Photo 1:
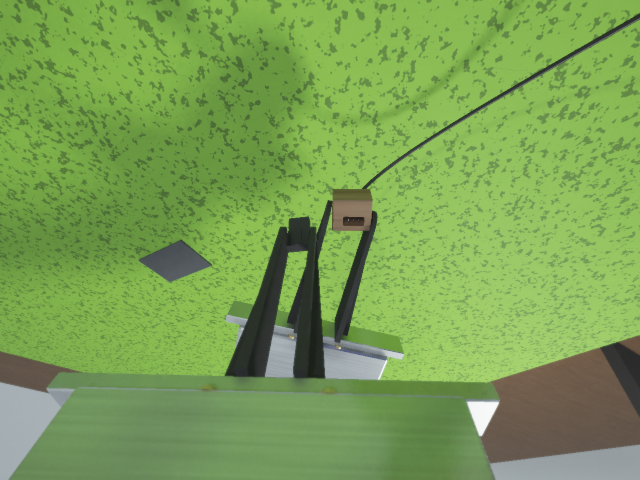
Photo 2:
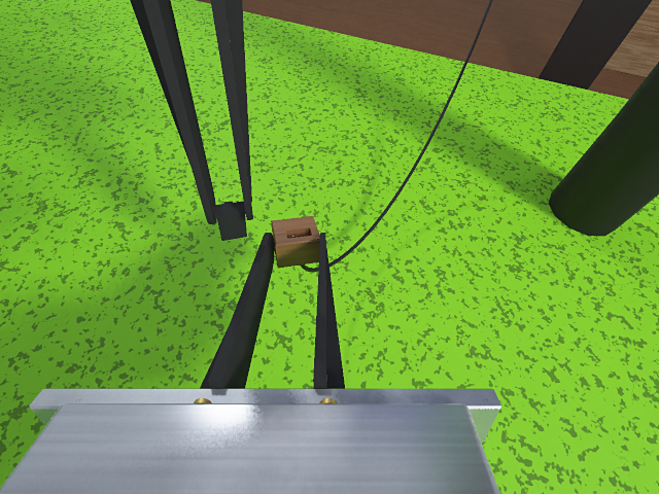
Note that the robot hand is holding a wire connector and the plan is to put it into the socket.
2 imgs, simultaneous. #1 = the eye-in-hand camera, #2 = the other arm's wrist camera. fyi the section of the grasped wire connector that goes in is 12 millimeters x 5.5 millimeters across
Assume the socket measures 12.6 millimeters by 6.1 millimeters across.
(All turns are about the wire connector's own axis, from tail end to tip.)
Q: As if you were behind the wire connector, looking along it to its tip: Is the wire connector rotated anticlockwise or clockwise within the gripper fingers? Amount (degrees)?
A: Anticlockwise, 6°
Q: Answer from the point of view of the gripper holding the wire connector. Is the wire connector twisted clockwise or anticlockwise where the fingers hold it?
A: Anticlockwise
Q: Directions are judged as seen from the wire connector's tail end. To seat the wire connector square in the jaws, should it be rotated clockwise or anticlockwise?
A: Clockwise
